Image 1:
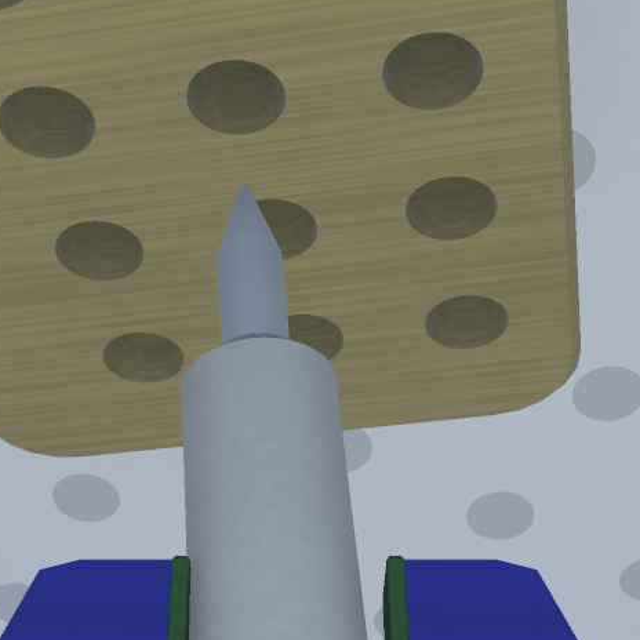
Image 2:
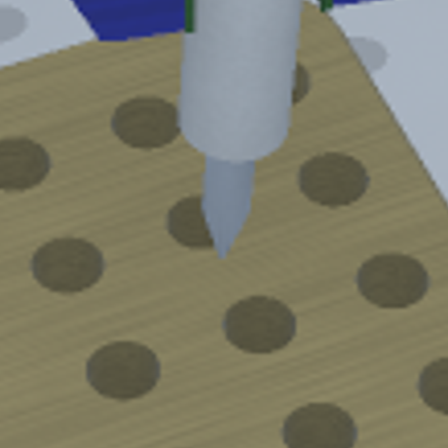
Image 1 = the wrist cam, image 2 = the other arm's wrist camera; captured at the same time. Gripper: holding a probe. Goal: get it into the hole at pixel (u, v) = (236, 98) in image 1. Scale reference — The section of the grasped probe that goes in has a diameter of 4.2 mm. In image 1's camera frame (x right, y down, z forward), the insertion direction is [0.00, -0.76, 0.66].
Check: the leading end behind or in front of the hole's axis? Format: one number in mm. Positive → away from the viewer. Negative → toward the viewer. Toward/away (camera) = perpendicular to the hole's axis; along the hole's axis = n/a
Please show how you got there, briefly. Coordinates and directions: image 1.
Image 1: leading end at (244, 188), hole at (236, 98)
Image 2: leading end at (221, 255), hole at (202, 221)
Let g be the gap along the axis, d the offset away from image 1's camera, and s the offset to the right in image 1
s ≈ 0.7 mm
In image 1 it looks 6.1 mm out along the axis: 0.67 g + 0.75 d = 6.1
In image 2 it looks -3.0 mm out along the axis: 0.66 g - 0.75 d + 0.11 s = -3.0
Solving: g = 2.3 mm, d = 6.1 mm
Answer: 6.1
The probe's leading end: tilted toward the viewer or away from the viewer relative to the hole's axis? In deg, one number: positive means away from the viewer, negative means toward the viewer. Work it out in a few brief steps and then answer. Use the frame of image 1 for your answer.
If it were straight, the probe would be seen about 45° from end-on
It's seen about 45° from end-on
Its rear end leans 45 - 45 = 0°
Answer: 0
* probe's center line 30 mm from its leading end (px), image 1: (273, 577)
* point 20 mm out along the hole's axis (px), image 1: (226, 334)
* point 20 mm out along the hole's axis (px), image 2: (197, 65)
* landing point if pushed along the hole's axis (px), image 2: (222, 272)
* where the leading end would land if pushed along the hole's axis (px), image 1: (244, 165)
